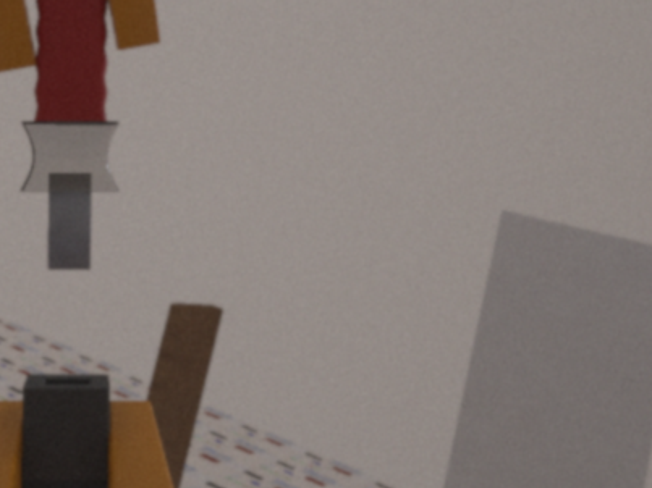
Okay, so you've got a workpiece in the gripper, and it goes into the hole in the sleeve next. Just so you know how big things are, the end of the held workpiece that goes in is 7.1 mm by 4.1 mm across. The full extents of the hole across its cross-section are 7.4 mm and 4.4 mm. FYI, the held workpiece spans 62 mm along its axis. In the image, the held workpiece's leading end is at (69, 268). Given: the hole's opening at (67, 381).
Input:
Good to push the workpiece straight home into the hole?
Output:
Yes. It's lined up and straight, so guide it straight in.
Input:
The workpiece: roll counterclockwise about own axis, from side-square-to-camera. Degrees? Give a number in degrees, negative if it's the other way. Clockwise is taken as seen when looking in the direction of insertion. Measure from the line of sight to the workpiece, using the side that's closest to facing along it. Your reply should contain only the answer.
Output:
-2
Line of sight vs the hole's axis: 78°
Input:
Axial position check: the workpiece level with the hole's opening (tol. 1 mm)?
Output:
No
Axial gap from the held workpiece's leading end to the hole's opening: 18.1 mm
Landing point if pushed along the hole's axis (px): (67, 381)
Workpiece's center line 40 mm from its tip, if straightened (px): (72, 33)
